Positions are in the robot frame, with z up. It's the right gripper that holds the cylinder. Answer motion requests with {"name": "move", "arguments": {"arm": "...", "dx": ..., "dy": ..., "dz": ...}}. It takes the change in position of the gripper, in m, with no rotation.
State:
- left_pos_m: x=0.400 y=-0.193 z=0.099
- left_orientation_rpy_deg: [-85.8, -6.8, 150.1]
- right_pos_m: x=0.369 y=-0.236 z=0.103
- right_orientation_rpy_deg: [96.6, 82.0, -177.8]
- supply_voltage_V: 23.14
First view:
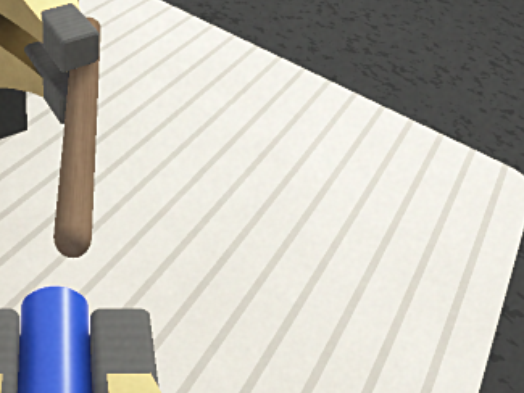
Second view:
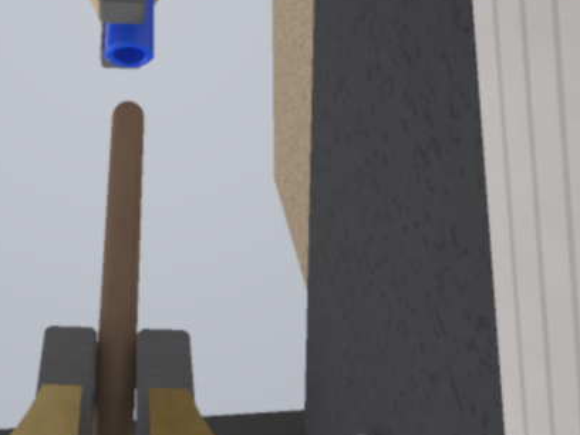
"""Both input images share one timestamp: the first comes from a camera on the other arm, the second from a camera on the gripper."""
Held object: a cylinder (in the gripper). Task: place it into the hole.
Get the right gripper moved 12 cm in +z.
{"name": "move", "arguments": {"arm": "right", "dx": 0.000, "dy": 0.000, "dz": 0.120}}
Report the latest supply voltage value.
23.14 V
